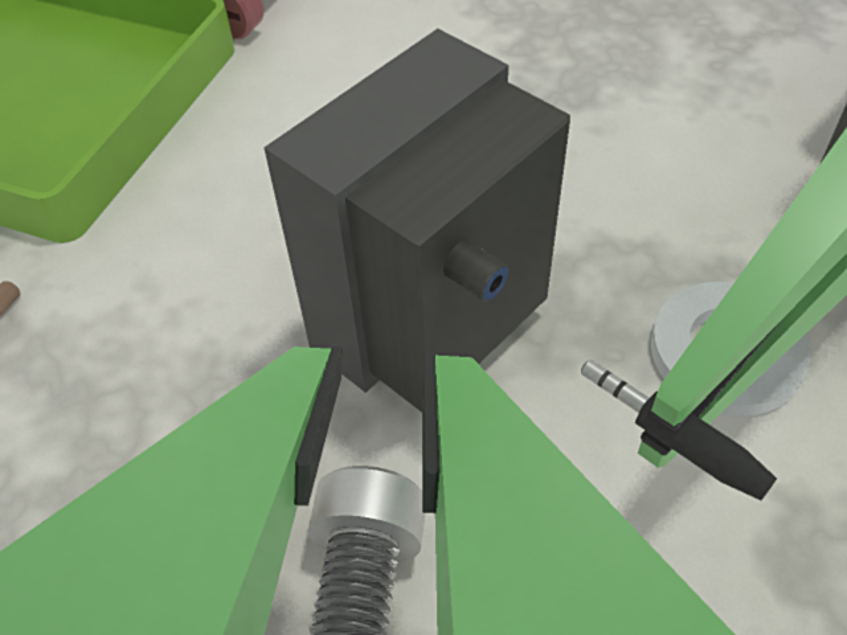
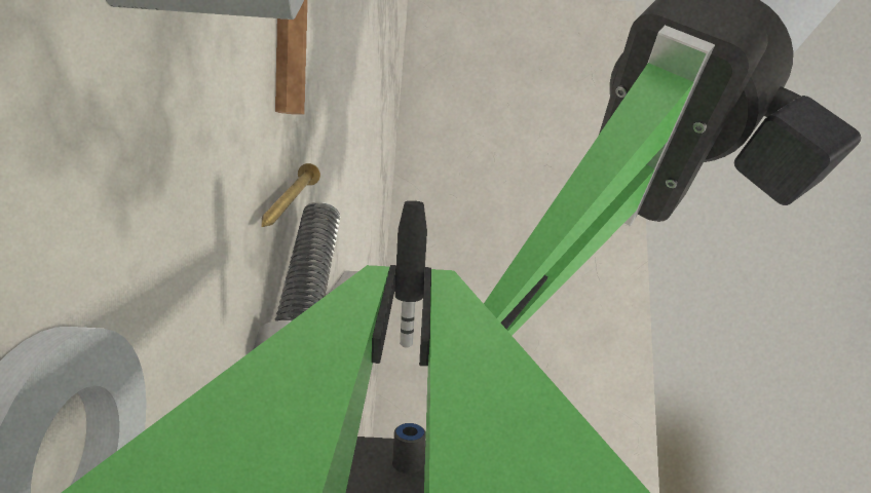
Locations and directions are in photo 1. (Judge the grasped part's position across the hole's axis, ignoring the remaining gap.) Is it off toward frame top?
No
